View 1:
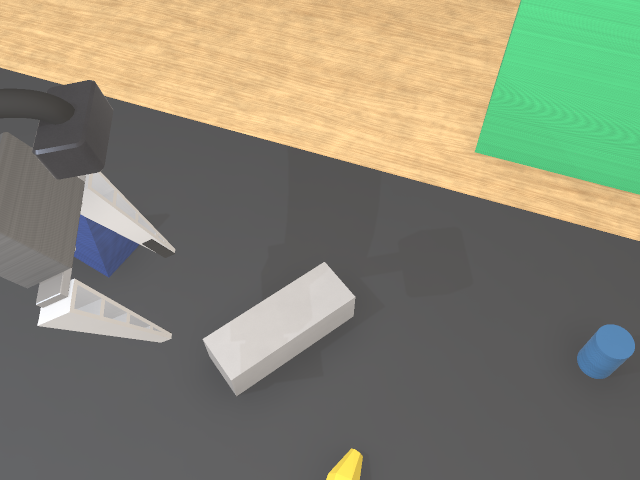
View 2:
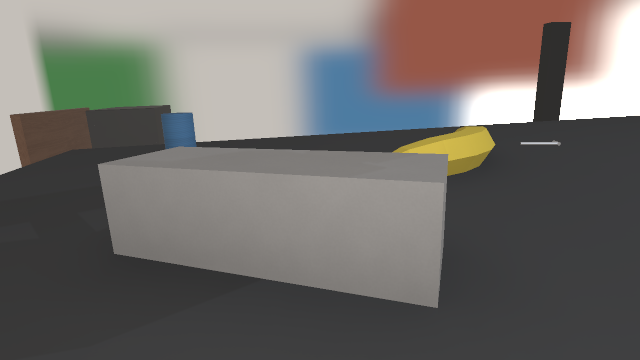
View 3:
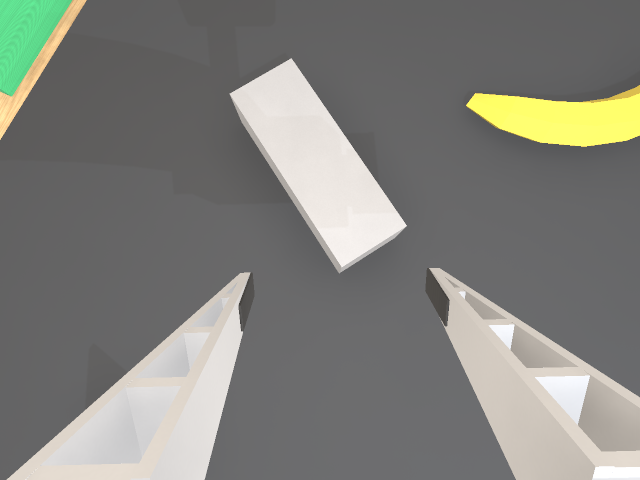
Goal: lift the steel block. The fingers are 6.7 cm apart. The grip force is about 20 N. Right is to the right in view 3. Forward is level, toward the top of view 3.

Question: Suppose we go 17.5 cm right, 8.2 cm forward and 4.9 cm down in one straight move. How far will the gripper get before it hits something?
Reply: All the way
